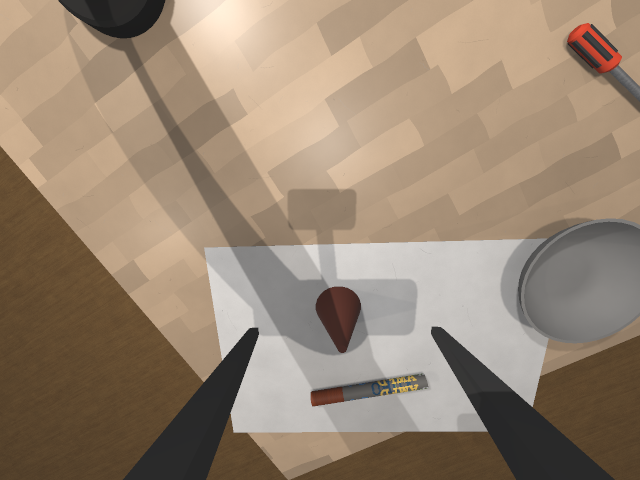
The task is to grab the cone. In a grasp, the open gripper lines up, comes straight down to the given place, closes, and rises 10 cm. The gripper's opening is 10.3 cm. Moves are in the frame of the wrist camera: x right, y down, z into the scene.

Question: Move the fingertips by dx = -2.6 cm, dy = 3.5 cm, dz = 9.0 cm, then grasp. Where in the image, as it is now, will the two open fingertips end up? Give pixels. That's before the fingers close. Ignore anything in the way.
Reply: (254, 333) and (361, 333)

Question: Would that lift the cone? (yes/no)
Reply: yes
